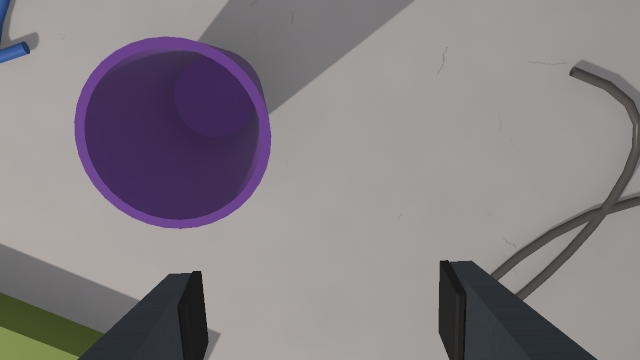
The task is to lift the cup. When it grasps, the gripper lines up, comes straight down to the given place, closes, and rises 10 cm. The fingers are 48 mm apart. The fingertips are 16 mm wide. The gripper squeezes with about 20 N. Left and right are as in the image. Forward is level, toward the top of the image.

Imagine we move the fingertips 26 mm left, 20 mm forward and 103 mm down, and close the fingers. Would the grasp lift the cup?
Yes

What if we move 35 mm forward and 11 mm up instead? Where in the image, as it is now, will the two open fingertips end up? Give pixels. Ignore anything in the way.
[184, 154] and [462, 142]
